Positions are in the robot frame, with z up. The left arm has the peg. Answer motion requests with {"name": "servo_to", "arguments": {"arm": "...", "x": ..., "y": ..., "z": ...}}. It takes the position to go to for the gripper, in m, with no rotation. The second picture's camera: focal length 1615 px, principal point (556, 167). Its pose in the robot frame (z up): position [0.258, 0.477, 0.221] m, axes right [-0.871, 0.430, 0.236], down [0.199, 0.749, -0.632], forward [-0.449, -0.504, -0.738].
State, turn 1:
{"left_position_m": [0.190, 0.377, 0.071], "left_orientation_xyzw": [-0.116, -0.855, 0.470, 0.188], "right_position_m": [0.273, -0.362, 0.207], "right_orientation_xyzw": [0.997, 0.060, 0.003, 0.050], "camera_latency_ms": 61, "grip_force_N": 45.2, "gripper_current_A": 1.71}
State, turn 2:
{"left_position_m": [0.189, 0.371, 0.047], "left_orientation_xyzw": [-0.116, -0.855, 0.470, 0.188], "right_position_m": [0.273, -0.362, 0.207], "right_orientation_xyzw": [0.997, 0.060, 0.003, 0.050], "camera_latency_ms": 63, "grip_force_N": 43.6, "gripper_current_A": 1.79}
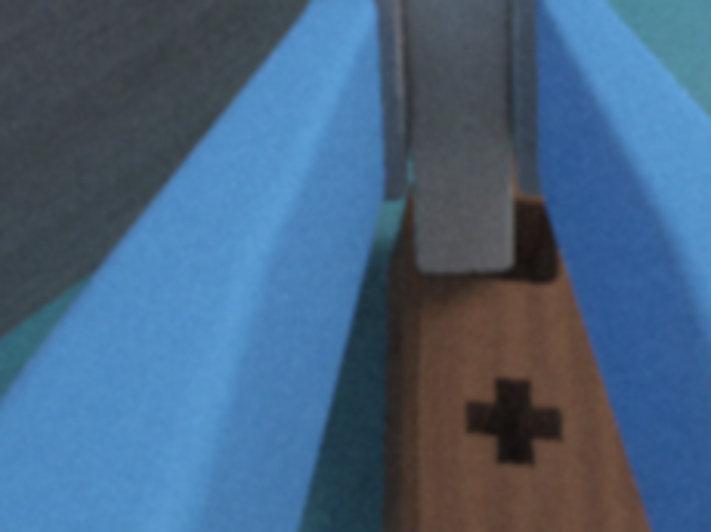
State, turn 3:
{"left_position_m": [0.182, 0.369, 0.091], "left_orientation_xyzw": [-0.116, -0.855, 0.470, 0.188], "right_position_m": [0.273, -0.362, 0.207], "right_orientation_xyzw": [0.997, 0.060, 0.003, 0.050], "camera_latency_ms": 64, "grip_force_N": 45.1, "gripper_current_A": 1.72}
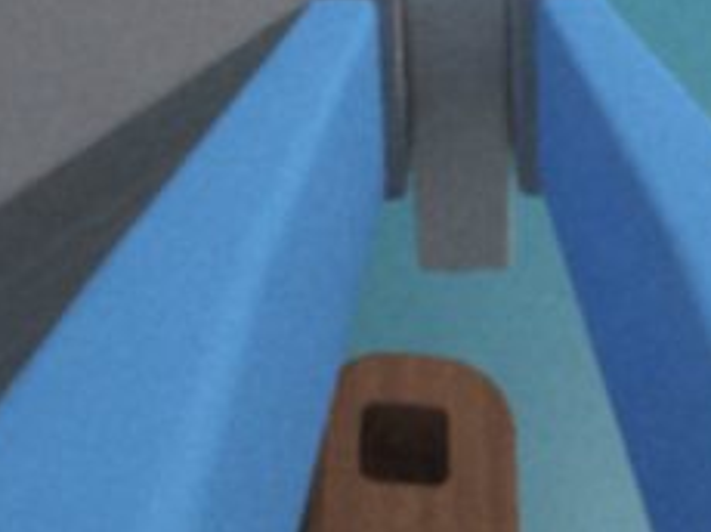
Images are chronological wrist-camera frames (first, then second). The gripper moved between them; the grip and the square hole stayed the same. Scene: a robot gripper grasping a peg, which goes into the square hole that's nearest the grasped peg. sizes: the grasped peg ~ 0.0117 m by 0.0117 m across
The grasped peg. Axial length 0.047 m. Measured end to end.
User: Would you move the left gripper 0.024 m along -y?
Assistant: {"name": "servo_to", "arguments": {"arm": "left", "x": 0.182, "y": 0.345, "z": 0.091}}
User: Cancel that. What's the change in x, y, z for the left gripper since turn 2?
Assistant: [-0.007, -0.002, 0.044]
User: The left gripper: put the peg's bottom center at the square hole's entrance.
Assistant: {"name": "servo_to", "arguments": {"arm": "left", "x": 0.183, "y": 0.372, "z": 0.045}}
